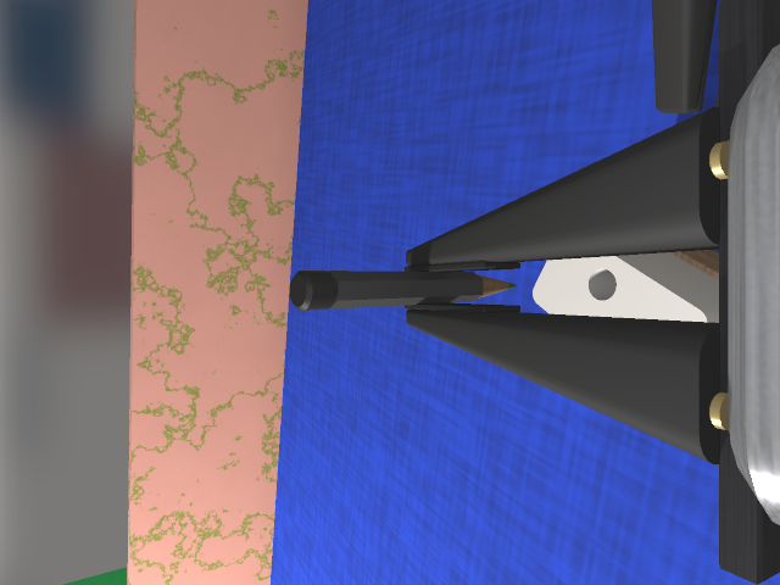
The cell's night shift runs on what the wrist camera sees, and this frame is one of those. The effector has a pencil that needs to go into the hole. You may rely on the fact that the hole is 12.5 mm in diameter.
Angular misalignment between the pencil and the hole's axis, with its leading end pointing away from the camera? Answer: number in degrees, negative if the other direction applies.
+8
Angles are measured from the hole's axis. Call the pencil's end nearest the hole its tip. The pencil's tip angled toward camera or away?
away
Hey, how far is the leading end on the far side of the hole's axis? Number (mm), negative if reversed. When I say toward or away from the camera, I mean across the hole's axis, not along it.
+3.1
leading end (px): (515, 285)
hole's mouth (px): (602, 284)
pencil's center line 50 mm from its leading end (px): (413, 288)
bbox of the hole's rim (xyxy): [588, 269, 616, 300]
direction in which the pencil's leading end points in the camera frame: [0.75, -0.02, 0.66]
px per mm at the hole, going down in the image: 2.5
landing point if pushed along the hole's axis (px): (595, 285)
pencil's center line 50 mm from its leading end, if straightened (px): (397, 286)
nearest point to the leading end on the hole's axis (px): (522, 285)
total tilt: 8°
